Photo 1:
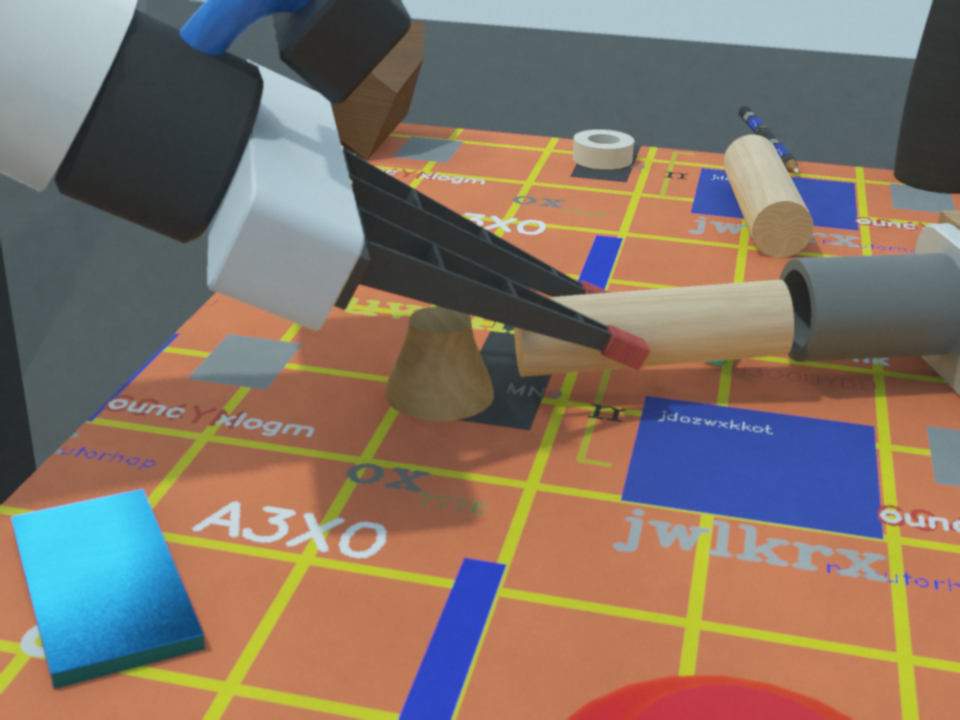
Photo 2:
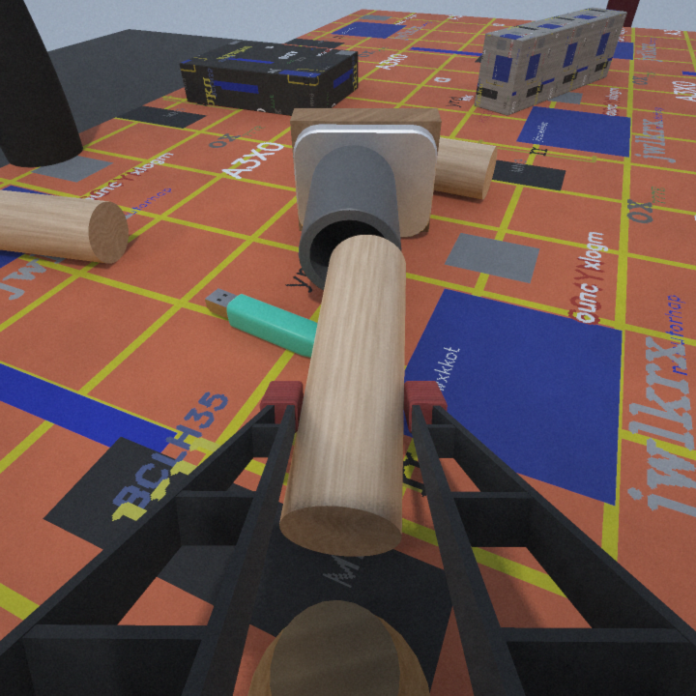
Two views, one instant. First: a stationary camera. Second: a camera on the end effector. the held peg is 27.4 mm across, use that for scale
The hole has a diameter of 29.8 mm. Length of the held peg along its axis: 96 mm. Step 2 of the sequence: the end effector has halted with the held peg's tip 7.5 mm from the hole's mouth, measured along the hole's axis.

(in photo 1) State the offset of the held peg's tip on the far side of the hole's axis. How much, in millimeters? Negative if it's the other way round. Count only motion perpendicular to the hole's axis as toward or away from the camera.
-6.0

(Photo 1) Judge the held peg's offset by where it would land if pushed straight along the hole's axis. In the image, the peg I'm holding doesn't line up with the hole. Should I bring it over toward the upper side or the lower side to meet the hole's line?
upper

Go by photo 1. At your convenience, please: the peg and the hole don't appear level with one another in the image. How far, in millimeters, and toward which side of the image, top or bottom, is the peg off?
Toward the bottom, 2.5 mm

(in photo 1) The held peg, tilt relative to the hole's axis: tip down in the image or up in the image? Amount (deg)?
Up, 2°

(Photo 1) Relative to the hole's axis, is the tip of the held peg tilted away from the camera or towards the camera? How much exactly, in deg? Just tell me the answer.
Towards, 5°
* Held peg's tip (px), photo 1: (782,317)
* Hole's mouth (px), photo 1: (795,310)
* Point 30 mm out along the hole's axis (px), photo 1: (716,313)
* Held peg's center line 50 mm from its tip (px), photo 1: (645,328)
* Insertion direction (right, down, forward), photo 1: [0.99, -0.05, 0.15]
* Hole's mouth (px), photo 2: (349,256)
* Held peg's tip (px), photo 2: (367,267)
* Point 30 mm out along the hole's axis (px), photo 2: (347,307)
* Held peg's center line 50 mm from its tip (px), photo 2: (356,374)
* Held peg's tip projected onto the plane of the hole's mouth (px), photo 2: (367,255)
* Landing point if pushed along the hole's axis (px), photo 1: (801,316)

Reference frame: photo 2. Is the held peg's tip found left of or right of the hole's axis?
Right

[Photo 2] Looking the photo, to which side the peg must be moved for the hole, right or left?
Left
